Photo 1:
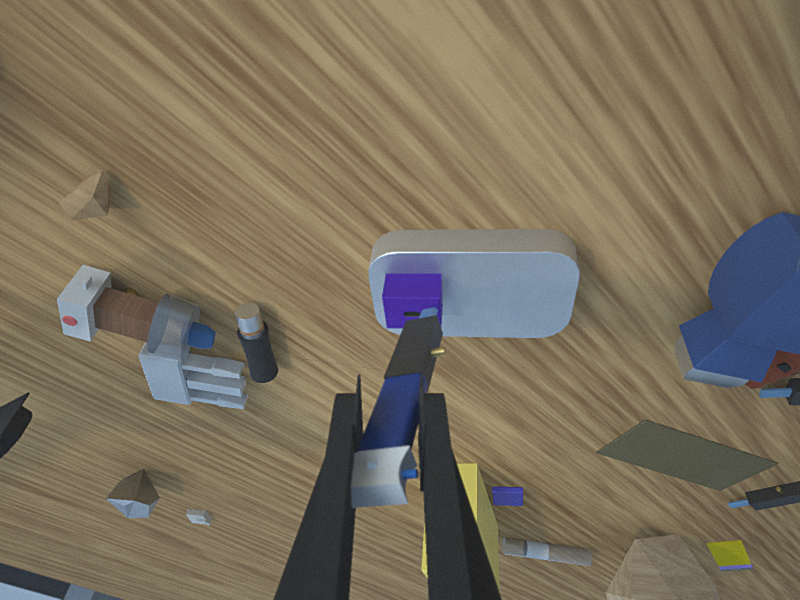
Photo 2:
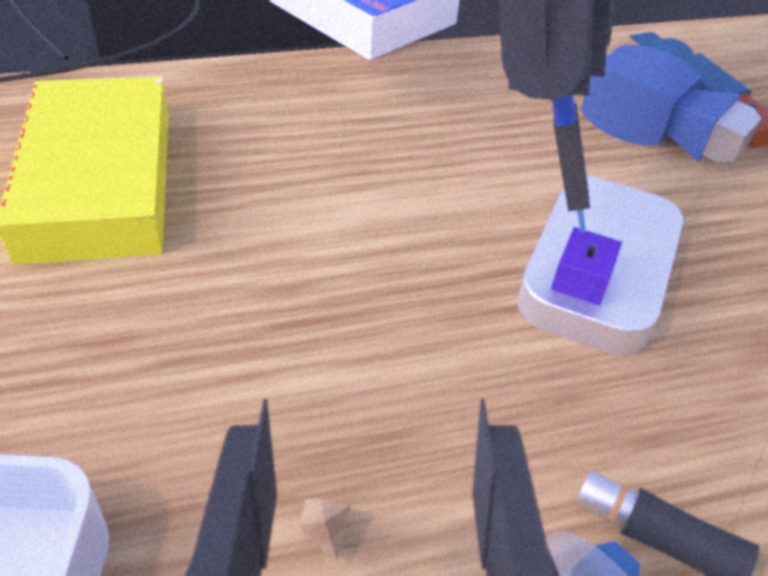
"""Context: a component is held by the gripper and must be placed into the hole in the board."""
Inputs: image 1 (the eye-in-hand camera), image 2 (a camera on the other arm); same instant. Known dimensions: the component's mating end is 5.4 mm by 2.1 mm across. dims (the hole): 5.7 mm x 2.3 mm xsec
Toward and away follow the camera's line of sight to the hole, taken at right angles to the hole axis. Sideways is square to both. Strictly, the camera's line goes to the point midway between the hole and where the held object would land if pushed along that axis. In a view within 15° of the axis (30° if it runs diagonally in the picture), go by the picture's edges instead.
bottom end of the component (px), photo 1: (429, 311)
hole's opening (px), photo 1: (412, 314)
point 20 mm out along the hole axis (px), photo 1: (407, 360)
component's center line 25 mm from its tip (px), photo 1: (416, 350)
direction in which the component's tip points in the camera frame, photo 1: [0.21, -0.44, 0.87]
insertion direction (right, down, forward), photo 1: [0.10, -0.72, 0.69]
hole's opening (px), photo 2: (591, 251)
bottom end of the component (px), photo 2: (582, 227)
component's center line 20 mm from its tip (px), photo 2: (574, 176)
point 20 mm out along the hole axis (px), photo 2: (608, 201)
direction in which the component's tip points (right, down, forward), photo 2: [0.28, 0.71, 0.64]
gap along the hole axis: 3 mm
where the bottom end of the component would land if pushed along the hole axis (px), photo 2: (580, 234)
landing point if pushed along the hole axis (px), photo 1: (430, 304)

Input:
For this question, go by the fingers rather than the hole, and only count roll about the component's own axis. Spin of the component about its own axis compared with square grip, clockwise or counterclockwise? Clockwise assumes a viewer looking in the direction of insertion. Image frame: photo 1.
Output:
counterclockwise

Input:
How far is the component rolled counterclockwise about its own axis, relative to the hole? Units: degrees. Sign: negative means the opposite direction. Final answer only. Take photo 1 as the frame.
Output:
16

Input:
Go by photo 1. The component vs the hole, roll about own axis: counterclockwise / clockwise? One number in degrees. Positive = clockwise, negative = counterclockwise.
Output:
-16

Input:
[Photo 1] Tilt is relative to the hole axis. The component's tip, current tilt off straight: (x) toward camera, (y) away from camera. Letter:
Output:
y

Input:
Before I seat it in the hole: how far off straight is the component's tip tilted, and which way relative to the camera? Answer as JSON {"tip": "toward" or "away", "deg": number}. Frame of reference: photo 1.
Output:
{"tip": "away", "deg": 19}

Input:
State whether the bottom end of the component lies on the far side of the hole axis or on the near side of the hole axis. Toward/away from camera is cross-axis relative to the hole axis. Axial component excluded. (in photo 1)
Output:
near side

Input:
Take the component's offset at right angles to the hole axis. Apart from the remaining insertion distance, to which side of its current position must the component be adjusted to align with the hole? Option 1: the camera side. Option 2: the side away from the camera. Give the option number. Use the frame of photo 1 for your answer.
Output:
2

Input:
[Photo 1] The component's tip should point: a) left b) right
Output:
a

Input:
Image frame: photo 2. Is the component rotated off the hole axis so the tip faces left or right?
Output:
right

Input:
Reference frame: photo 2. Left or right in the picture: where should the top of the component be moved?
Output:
Right

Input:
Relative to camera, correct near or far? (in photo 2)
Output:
Near
